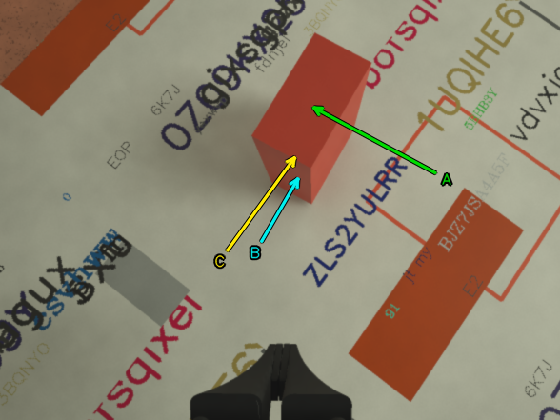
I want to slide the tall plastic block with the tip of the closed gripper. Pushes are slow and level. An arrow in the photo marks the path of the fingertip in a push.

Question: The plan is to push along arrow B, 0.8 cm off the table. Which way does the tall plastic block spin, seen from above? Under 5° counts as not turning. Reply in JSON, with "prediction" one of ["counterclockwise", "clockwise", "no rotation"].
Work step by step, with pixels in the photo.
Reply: The push goes from (261, 241) to (297, 179).
In the photo, it goes mostly up.
The center of mass is at (312, 133). Projected to the push's height, it's at (312, 153).
The push's line passes through the center of mass.
Pushing up, through the center of mass, slides it with almost no turn.
Answer: {"prediction": "no rotation"}
